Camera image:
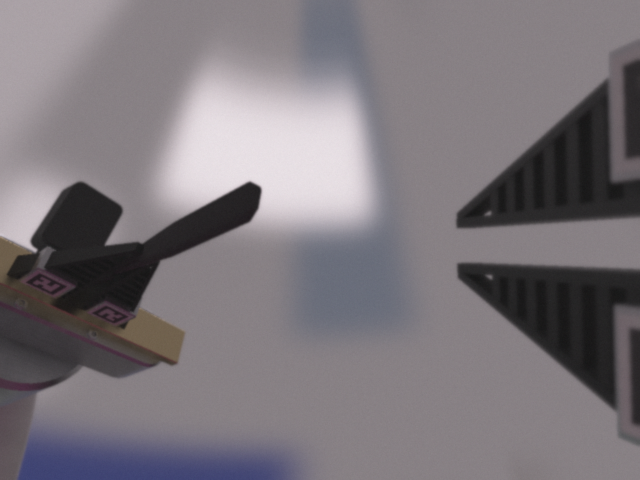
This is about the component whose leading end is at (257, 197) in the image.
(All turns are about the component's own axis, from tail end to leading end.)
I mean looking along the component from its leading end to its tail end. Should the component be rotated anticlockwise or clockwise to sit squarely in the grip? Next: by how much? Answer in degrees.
clockwise, 7 degrees

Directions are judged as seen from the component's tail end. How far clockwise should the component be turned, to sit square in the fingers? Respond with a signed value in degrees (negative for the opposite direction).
-7
